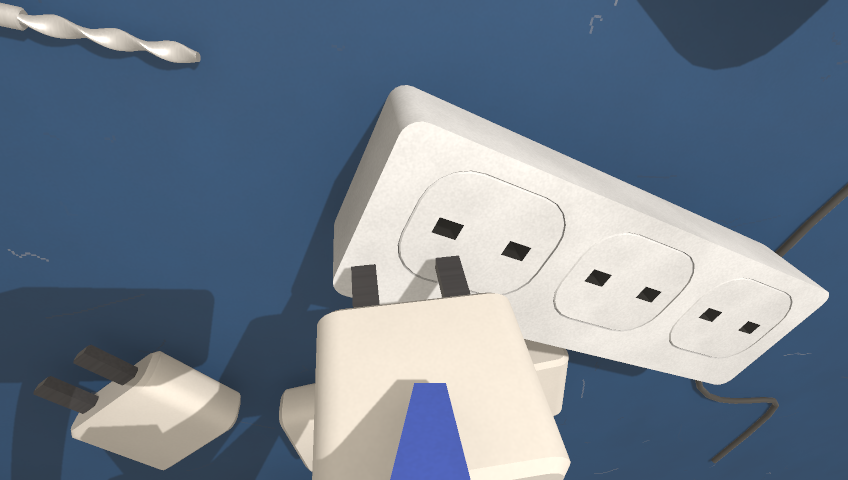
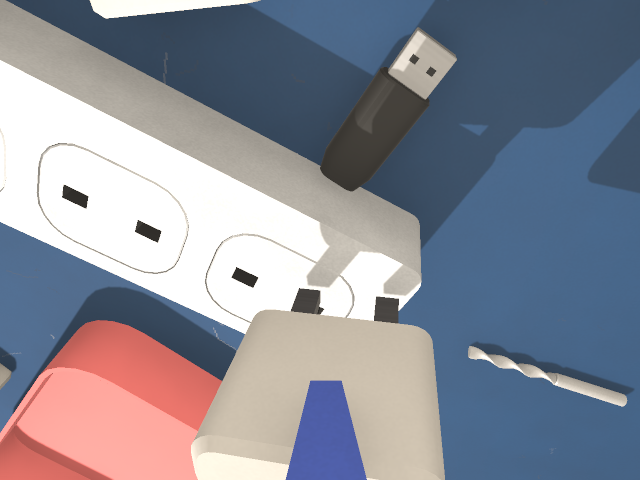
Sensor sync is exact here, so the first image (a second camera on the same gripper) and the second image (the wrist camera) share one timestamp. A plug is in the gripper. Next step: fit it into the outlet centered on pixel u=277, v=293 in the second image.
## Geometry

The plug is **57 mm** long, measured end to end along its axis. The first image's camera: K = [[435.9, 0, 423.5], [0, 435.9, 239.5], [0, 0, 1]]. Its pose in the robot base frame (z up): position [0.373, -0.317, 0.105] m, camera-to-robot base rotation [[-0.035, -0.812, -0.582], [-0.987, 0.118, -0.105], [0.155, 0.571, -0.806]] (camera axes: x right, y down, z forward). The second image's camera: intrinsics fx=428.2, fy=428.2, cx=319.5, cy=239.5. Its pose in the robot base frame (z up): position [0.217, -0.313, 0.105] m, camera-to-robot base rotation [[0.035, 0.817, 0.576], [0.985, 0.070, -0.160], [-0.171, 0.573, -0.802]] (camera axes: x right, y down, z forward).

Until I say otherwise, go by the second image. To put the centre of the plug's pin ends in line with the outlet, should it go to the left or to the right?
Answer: left
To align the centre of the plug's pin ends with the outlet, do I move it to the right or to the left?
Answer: left
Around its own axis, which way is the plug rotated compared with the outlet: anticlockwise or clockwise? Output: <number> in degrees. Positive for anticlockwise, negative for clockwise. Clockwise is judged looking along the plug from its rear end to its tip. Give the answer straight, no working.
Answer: 26.6
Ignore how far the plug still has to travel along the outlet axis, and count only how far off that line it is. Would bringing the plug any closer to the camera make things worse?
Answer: Yes
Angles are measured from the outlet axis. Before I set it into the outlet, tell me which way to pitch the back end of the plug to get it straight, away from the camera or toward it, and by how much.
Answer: Away from the camera by 7.2°
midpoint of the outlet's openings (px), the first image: [483, 240]
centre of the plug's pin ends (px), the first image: [405, 264]
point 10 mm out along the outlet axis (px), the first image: [493, 263]
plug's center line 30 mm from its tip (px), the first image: [422, 364]
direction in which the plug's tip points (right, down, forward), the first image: [-0.15, -0.67, 0.73]
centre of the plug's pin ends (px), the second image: [348, 298]
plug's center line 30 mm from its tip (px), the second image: [333, 375]
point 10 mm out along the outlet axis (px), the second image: [269, 317]
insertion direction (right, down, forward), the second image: [0.17, -0.57, 0.80]
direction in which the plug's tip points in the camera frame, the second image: [0.17, -0.46, 0.87]
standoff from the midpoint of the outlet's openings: 2.5 mm
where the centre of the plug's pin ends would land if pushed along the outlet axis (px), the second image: [349, 292]
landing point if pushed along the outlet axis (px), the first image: [404, 259]
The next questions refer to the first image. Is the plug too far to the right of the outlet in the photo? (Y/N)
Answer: N
